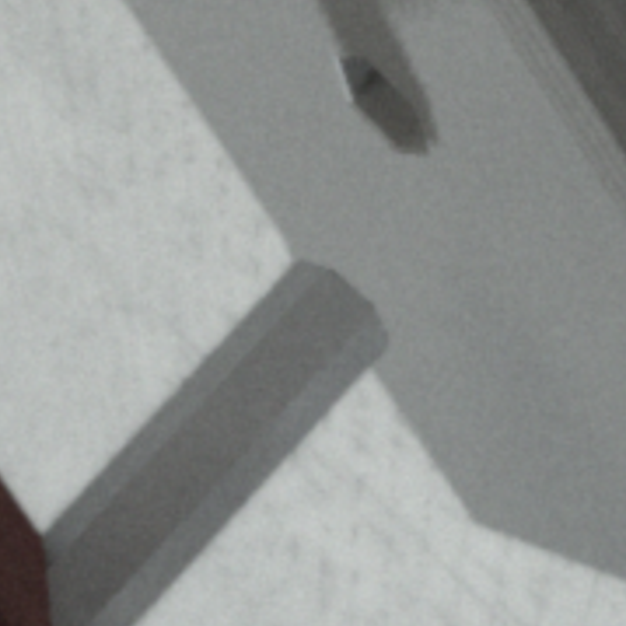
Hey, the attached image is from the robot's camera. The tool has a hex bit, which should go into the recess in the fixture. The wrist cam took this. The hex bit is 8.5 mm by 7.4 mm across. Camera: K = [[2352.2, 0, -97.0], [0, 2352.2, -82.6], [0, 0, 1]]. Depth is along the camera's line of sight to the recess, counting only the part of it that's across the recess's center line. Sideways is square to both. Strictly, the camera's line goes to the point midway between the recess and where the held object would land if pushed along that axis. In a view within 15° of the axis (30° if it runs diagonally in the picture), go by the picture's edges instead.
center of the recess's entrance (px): (380, 106)
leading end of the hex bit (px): (347, 297)
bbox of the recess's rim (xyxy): [337, 60, 425, 152]
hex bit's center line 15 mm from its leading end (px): (201, 455)
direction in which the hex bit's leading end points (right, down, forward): [0.70, -0.67, 0.24]
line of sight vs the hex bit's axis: 75 degrees
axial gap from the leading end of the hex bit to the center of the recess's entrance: 10.3 mm
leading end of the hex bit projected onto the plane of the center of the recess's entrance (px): (454, 206)
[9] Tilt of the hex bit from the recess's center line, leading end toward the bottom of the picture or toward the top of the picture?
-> up
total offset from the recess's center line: 8.8 mm
